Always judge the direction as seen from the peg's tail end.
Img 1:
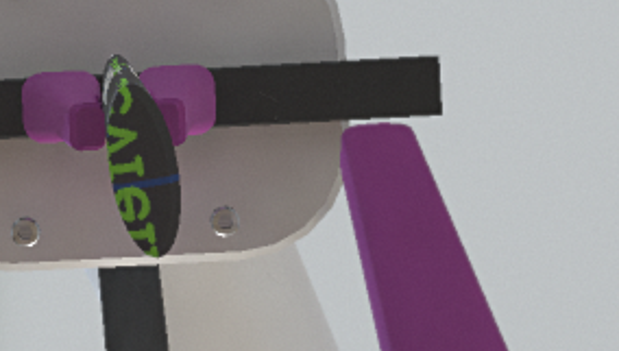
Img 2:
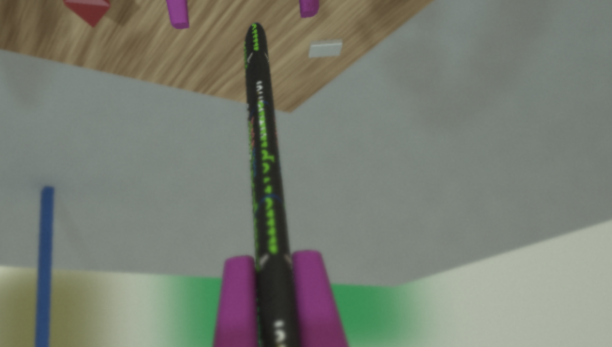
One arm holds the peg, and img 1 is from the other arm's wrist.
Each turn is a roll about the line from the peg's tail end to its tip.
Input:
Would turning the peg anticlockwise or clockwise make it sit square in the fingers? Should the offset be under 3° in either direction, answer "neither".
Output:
anticlockwise
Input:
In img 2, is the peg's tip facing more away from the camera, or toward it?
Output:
away
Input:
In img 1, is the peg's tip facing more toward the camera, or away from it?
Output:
toward
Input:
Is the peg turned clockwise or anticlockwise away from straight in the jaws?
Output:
clockwise
